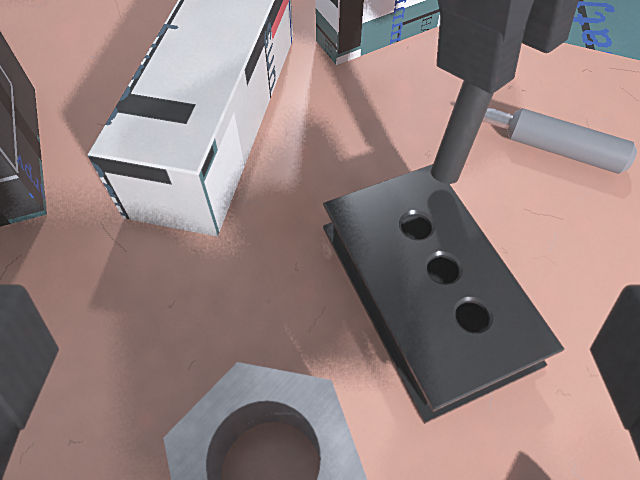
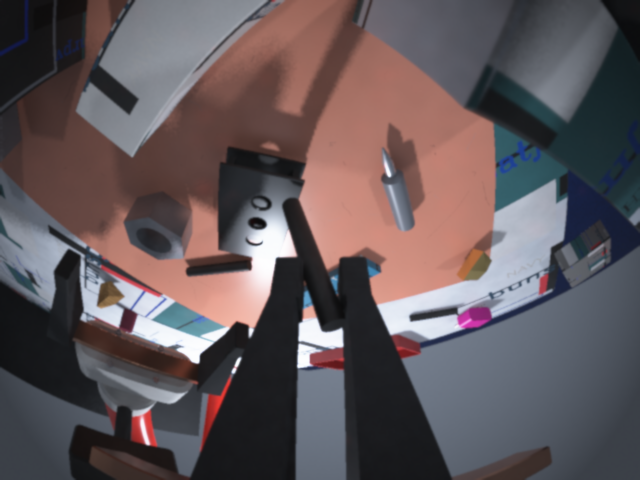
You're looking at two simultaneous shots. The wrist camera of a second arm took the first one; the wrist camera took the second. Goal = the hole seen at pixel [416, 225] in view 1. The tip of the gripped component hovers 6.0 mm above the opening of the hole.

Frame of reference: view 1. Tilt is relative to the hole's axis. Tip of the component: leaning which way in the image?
Left

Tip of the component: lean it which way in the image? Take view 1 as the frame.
Right

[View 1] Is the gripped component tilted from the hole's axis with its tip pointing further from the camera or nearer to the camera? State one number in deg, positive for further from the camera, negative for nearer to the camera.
-17

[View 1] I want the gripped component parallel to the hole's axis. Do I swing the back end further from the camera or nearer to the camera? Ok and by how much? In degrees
Nearer, 17°

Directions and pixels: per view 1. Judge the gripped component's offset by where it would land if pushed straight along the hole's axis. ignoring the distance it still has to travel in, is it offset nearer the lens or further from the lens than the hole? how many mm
further from the lens, 15.2 mm

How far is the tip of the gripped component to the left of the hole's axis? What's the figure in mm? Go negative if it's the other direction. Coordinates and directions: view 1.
-3.5

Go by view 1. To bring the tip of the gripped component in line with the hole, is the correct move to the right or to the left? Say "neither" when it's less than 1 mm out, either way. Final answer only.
Left

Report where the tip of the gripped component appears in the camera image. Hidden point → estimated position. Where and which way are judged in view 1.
[444, 175]

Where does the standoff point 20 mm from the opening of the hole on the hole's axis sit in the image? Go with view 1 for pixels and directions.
[428, 181]

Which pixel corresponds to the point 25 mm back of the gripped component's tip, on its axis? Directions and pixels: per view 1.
[475, 96]

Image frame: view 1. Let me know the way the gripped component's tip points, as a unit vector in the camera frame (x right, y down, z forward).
[-0.16, 0.72, 0.67]

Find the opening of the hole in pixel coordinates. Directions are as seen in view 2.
[261, 203]

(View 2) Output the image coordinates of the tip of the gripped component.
[291, 205]

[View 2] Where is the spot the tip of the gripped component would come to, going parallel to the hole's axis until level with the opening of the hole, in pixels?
[292, 195]

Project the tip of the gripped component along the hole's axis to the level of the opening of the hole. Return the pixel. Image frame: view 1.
[440, 187]

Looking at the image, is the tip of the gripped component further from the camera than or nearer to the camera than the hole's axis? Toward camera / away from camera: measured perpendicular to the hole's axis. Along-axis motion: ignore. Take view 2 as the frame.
Nearer

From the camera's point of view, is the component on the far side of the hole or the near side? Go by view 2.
The near side
